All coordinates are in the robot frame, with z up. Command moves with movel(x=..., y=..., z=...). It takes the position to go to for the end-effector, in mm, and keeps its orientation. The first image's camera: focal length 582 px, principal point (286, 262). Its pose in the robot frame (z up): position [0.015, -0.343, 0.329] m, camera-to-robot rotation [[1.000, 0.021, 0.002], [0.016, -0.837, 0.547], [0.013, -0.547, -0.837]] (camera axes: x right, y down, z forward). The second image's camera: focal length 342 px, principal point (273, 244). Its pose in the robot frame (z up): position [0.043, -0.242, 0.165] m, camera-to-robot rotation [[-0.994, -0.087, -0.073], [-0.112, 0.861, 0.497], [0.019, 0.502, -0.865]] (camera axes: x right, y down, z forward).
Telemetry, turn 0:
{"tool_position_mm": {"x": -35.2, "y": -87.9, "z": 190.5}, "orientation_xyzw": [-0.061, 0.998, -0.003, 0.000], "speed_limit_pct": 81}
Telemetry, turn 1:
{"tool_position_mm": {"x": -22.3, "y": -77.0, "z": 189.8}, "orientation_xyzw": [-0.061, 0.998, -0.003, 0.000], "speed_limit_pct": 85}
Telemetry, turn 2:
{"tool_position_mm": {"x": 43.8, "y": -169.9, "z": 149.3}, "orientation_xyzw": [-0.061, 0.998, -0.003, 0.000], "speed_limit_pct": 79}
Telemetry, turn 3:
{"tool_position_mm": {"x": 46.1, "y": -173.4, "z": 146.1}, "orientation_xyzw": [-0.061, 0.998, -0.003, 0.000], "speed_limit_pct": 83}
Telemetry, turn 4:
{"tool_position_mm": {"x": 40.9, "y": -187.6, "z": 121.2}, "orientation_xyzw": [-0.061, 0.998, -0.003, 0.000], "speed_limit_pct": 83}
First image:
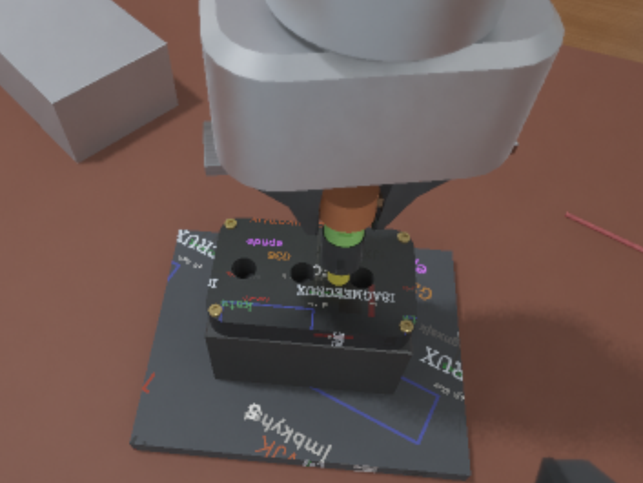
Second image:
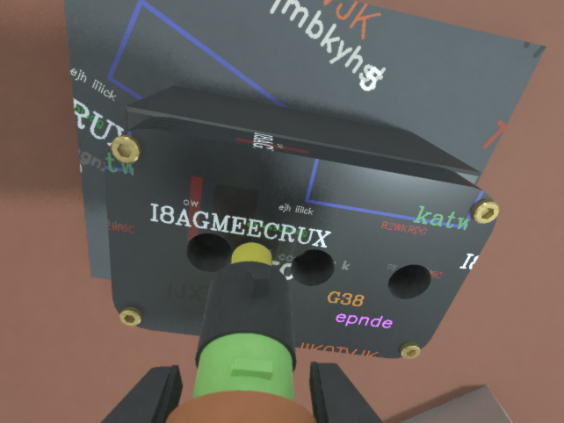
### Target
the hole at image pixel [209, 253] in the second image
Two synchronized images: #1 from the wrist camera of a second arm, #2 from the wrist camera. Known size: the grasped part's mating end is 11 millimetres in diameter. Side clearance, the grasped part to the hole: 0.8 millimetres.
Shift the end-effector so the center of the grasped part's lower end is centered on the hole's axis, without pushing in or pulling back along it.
movel(x=52.7, y=-187.0, z=121.2)

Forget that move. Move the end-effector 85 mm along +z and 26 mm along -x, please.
movel(x=14.9, y=-187.6, z=206.2)

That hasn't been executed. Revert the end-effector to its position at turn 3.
movel(x=46.1, y=-173.4, z=146.1)
